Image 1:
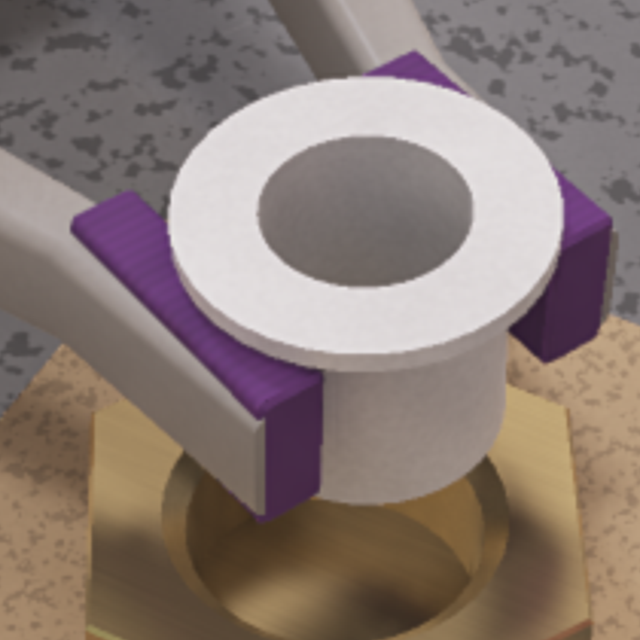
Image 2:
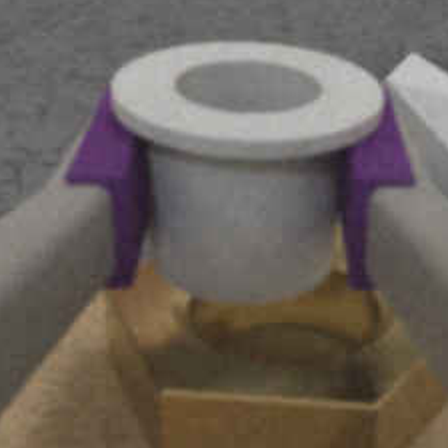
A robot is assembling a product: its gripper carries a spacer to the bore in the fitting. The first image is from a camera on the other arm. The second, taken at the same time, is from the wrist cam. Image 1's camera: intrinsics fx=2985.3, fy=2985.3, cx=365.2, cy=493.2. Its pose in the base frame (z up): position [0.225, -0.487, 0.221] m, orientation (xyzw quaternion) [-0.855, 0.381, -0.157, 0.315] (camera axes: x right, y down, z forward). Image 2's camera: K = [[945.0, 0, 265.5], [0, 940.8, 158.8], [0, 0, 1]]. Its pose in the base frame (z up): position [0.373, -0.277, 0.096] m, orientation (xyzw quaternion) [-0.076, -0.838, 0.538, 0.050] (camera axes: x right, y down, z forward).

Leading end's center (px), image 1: (369, 400)
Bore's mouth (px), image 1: (335, 512)
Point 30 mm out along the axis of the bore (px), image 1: (343, 259)
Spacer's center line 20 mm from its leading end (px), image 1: (366, 231)
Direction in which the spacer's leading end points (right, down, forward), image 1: [0.01, 0.65, 0.76]
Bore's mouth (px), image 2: (284, 296)
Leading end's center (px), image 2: (241, 252)
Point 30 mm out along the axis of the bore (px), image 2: (286, 80)
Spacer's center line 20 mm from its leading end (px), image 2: (247, 104)
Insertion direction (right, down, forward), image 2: [0.00, 0.91, 0.42]
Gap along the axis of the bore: 8.2 mm
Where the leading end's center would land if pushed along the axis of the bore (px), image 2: (242, 307)
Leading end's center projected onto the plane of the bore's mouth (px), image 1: (366, 465)
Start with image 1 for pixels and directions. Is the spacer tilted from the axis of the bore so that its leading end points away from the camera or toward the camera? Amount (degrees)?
Away, 1°
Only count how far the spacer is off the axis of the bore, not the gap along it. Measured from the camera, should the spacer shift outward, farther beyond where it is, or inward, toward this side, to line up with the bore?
Inward
